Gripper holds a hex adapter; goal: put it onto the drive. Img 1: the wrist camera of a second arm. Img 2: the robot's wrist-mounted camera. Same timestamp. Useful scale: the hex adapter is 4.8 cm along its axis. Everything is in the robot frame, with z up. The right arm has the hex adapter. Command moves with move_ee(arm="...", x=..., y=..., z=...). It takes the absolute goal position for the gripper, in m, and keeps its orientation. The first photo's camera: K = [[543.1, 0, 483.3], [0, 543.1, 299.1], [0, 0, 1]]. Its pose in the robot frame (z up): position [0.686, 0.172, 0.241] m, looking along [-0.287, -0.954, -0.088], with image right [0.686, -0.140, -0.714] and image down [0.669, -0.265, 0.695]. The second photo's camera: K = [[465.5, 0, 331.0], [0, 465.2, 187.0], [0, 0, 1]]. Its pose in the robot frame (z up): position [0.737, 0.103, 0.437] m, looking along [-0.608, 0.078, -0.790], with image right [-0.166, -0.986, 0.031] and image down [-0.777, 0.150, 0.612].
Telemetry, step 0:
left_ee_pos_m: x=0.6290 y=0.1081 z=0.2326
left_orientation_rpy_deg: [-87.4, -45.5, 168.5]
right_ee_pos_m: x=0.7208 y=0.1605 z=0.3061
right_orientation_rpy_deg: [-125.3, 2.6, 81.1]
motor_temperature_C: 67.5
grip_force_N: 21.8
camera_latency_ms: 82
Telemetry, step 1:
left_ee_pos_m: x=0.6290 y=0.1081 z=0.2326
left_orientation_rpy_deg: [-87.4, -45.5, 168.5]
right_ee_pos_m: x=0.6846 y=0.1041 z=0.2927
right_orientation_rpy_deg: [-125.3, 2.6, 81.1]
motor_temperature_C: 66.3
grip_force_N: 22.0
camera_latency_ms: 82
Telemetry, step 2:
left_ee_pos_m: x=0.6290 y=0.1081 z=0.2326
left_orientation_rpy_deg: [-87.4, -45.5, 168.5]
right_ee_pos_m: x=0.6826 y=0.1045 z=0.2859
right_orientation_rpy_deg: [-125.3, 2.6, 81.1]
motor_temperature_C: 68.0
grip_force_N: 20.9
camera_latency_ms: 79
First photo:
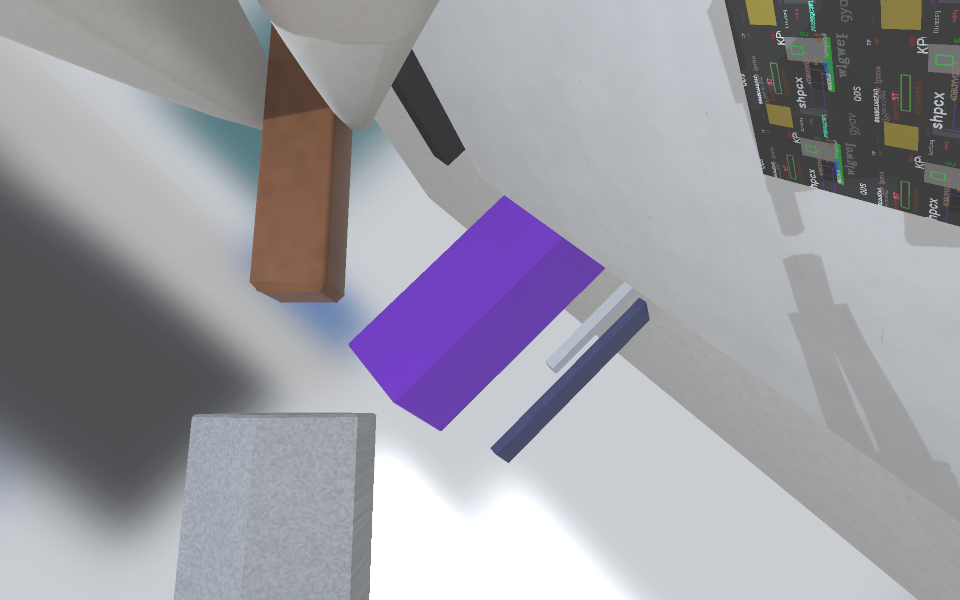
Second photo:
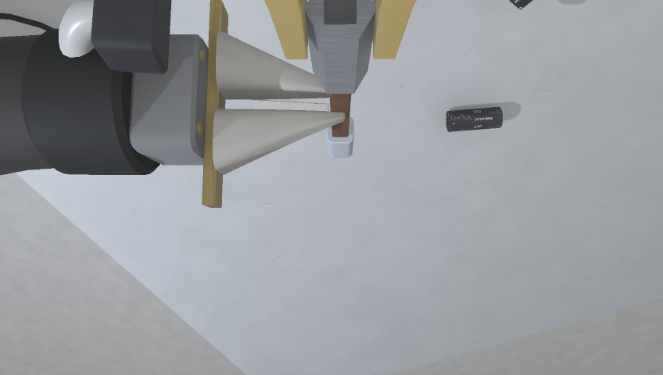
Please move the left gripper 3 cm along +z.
move_ee(arm="left", x=0.6290, y=0.1081, z=0.2626)
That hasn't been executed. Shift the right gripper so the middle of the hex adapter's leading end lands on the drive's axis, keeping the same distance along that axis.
move_ee(arm="right", x=0.6826, y=0.1045, z=0.2859)
